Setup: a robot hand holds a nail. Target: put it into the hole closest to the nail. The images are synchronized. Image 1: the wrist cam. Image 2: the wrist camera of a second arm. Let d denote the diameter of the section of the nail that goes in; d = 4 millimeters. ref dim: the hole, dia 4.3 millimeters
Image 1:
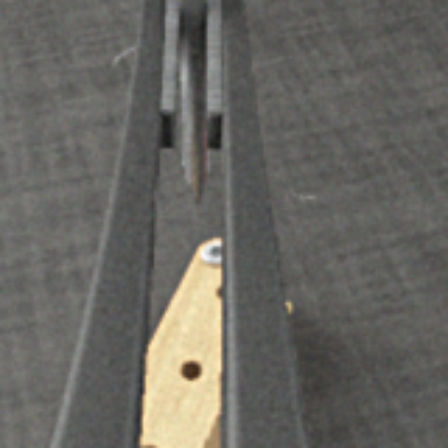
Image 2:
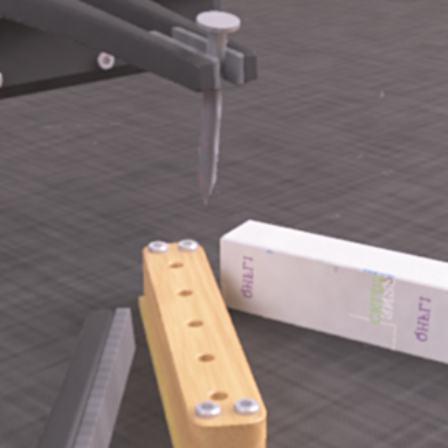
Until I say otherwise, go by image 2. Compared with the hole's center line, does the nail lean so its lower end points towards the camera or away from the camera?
Away
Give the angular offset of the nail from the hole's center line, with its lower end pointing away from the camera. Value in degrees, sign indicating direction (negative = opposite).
9
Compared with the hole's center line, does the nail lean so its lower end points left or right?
Left
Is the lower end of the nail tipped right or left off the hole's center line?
Left
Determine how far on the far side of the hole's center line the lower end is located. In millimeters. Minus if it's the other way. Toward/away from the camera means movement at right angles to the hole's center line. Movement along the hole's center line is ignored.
-4
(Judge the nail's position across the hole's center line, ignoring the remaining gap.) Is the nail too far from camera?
No
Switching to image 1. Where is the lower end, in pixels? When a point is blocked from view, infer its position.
(197, 202)
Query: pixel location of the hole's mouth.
(191, 370)
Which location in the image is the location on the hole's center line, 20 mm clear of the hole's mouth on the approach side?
(188, 304)
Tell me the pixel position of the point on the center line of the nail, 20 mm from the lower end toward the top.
(195, 94)
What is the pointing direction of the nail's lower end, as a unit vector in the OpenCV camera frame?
[0.08, 0.87, 0.49]
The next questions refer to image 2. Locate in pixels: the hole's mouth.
(205, 357)
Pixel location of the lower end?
(204, 203)
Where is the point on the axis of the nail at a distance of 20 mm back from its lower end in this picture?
(210, 121)
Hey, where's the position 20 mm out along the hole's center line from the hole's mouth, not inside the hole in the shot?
(205, 282)
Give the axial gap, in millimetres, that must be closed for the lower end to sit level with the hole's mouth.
41 mm
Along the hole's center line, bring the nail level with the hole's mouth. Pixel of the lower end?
(205, 365)
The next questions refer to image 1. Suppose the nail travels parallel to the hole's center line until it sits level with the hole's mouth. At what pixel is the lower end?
(203, 354)
